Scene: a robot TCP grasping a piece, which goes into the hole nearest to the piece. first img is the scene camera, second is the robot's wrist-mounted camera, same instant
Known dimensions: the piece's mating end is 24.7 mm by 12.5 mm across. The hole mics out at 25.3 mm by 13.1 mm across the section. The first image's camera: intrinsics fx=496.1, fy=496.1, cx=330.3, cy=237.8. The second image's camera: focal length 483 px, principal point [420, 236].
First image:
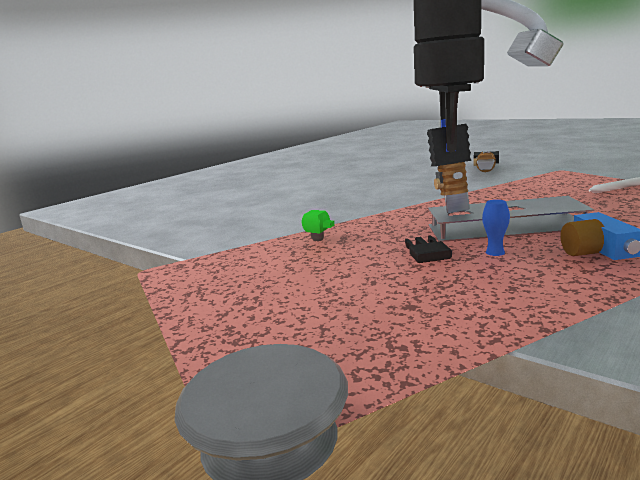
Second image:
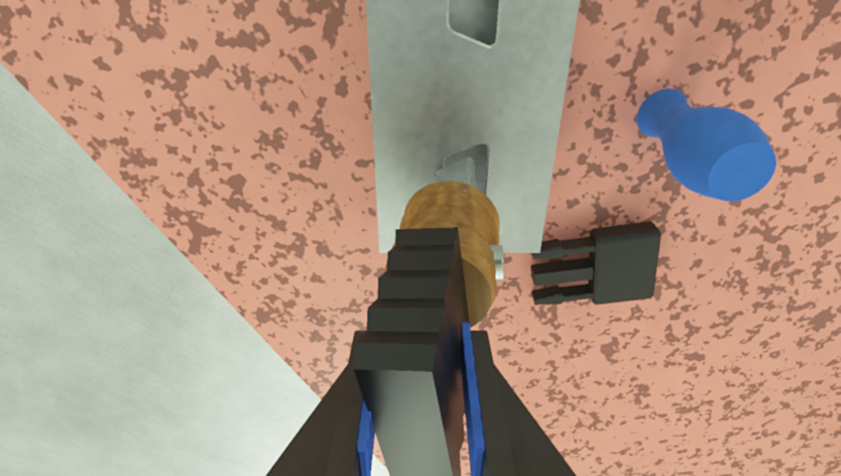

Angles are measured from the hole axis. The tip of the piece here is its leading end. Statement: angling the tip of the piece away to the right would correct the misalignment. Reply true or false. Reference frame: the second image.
false
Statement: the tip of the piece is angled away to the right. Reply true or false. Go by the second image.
true
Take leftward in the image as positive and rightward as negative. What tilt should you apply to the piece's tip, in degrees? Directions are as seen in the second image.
10°
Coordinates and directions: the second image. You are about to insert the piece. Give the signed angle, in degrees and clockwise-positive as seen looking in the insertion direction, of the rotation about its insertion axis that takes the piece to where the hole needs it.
+8°
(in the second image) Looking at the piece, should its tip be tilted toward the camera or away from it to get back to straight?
away
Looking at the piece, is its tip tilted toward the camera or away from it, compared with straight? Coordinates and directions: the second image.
toward
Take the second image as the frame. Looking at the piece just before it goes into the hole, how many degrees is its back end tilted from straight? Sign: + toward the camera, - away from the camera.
-2°
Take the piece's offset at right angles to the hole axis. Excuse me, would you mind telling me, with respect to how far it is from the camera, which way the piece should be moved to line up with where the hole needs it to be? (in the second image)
Nearer the camera
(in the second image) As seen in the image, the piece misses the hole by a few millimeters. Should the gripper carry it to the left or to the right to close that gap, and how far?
To the right, 3 mm
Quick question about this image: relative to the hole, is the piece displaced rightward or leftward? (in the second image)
It's displaced leftward.
